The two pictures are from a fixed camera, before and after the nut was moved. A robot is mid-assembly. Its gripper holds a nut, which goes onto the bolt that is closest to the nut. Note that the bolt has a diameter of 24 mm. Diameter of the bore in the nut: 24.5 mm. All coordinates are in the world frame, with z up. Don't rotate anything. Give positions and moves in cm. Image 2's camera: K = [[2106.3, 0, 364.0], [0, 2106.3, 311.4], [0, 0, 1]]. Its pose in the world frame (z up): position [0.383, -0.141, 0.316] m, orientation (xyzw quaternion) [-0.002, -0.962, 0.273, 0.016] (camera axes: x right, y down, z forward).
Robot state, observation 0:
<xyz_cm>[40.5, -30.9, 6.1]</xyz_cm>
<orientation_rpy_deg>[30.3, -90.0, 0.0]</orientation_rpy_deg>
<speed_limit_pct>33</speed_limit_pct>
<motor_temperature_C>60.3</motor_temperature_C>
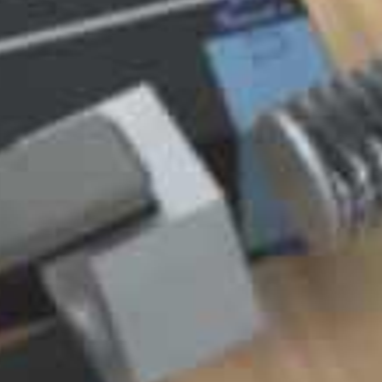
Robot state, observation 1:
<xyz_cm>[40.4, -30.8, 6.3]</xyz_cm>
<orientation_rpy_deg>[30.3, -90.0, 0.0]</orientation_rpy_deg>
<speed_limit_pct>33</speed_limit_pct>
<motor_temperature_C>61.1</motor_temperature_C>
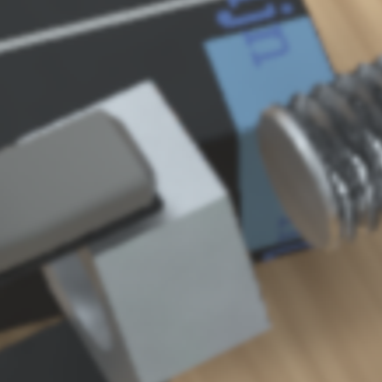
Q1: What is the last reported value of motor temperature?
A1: 61.1 C
